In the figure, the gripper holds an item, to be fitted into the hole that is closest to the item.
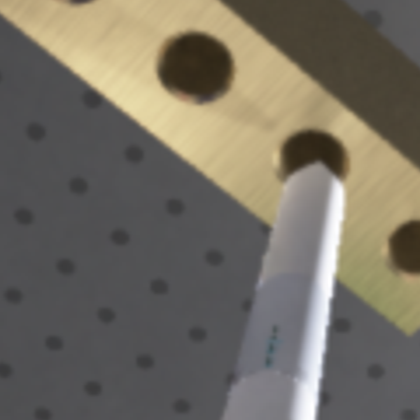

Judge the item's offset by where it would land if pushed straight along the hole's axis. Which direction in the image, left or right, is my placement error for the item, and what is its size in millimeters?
Right, 1.8 mm
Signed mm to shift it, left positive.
1.8 mm
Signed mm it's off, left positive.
-1.8 mm
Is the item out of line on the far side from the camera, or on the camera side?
On the camera side, 2.4 mm.
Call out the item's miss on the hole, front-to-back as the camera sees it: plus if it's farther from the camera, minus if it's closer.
-2.4 mm
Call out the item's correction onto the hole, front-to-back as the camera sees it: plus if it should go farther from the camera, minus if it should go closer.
+2.4 mm
